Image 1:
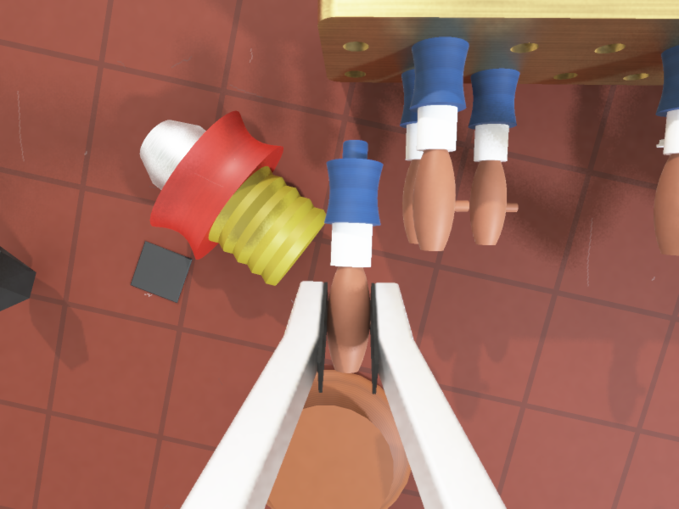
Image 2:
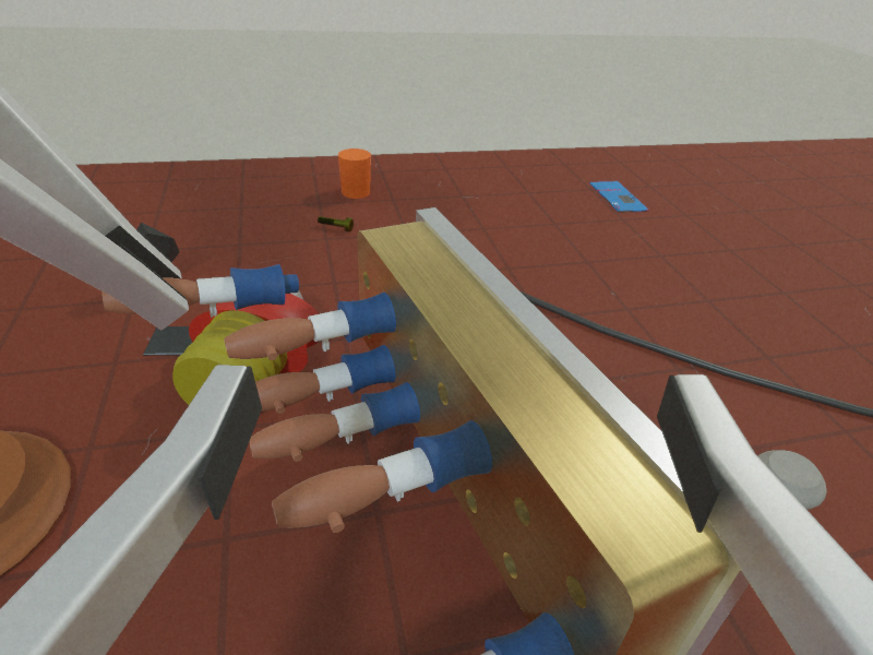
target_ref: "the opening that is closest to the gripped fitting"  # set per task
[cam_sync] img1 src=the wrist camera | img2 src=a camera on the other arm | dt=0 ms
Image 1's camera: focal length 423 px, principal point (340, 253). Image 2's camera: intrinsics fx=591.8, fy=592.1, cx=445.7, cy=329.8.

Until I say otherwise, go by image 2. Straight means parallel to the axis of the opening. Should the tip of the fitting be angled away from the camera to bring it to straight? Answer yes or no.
no
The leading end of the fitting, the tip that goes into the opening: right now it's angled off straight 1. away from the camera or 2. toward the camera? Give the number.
1
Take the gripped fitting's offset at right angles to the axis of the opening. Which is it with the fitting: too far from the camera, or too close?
Too close to the camera, 2.8 mm.
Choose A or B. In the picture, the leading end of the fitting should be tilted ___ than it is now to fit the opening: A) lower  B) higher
B
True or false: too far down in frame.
False
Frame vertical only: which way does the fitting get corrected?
Toward the bottom
